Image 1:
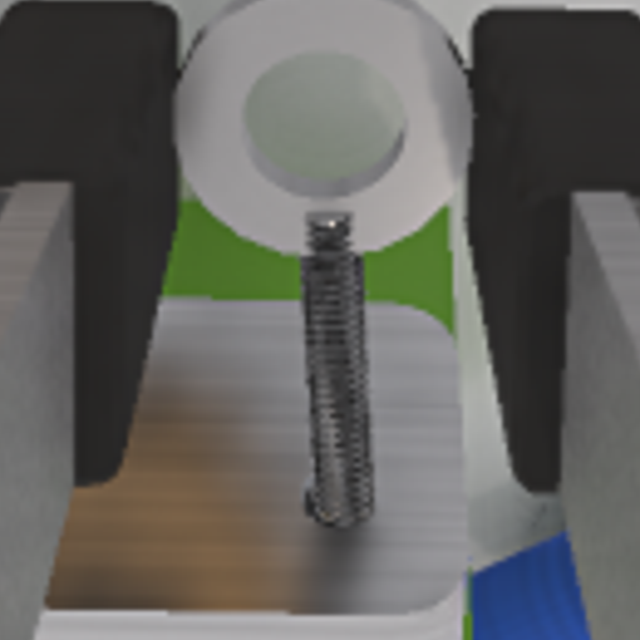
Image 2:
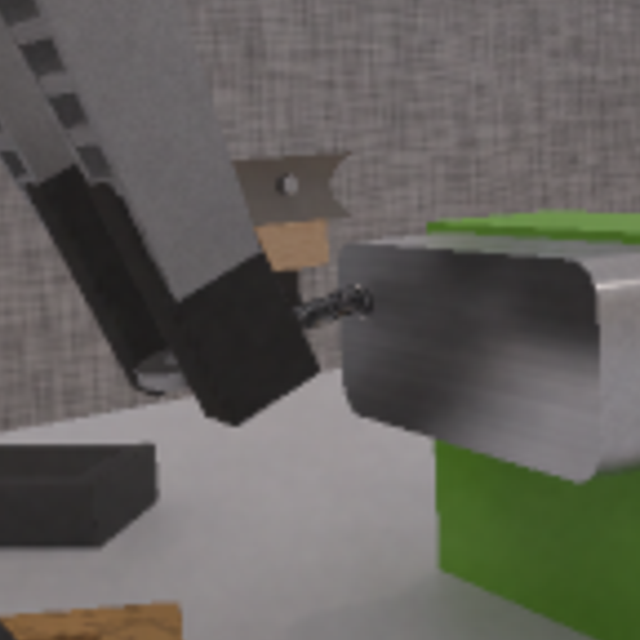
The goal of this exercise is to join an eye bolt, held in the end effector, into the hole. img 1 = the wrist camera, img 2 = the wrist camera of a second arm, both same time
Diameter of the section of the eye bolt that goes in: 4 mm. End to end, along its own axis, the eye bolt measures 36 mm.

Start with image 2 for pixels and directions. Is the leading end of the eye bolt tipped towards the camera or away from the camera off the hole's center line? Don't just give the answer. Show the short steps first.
If it were straight, the eye bolt would be seen about 62° from end-on
It's seen about 60° from end-on
Its rear end leans 62 - 60 = 2° towards the camera, so its leading end points away from the camera
=> away
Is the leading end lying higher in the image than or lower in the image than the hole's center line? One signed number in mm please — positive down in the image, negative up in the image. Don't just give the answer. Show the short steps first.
Leading end at (359, 296), hole at (364, 303)
Gap along the axis ≈ 0.6 mm
Pushed straight in, it lands at (362, 295)
Its miss has a component of 8.4 px up in the image
Scale that way ≈ 6.78 px/mm
Offset = 8.4 / 6.78 = 1.2 mm
=> -1.2
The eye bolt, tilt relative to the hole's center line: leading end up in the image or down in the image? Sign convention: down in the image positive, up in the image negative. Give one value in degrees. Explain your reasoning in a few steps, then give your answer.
Leading end at (359, 296)
30 mm back along its center line: (184, 366)
If it were straight, that would be at (170, 317)
The difference has a component of 50.5 px down in the image
At about 7.21 px/mm, that's 50.5 / 7.21 = 7.0 mm
Its rear end leans asin(7.0 / 30) = 13° that way, so its leading end points up in the image
=> -13
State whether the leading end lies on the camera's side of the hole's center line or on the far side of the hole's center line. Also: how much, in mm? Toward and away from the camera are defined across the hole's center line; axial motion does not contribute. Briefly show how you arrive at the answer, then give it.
Image 2: leading end at (359, 296), hole at (364, 303)
Image 1: leading end at (344, 505), hole at (339, 496)
Let g be the gap along the axis, d the offset away from image 2's camera, and s the offset downward in image 2
s ≈ -1.2 mm
In image 2 it looks 0.6 mm out along the axis: 0.88 g + 0.48 d = 0.6
In image 1 it looks 0.4 mm across the axis (right is positive): 0.99 d - 0.14 s = 0.4
Solving: g = 0.6 mm, d = 0.2 mm
=> far side, 0.2 mm
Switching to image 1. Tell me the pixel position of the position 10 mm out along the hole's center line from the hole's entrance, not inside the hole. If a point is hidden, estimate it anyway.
(342, 389)
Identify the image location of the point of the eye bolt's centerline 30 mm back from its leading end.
(321, 81)
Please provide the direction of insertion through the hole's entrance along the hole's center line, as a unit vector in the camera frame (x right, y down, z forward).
[-0.01, 0.81, 0.58]
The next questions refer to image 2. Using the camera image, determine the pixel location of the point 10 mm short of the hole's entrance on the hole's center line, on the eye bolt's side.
(304, 310)
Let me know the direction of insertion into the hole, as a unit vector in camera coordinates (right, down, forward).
[0.90, -0.14, 0.42]
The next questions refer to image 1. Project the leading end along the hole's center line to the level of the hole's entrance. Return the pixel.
(344, 511)
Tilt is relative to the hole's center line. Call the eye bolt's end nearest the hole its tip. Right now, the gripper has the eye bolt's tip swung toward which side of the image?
Right
